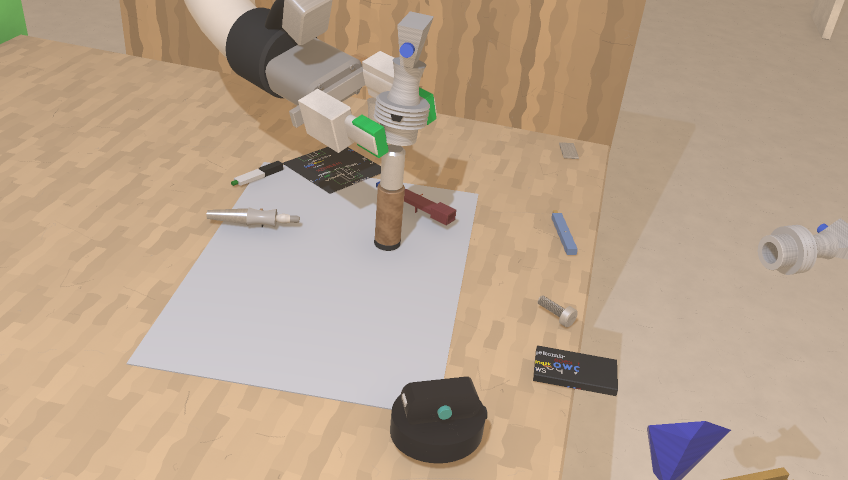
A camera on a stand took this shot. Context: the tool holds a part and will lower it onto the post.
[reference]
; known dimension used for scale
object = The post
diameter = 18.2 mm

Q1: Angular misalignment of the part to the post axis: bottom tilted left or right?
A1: left

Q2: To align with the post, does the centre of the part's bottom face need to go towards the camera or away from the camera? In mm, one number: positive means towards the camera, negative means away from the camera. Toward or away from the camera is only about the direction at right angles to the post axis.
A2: 2.0

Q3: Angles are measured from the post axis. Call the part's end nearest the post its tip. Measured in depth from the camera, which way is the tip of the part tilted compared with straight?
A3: Toward the camera
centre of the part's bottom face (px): [397, 138]
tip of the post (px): [394, 148]
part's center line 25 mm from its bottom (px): [402, 107]
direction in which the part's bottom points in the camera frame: [-0.16, 0.86, 0.48]
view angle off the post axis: 62.5°
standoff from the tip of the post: 8.0 mm
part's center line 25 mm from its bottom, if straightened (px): [399, 108]
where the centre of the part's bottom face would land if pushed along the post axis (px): [396, 147]
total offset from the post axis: 2.9 mm
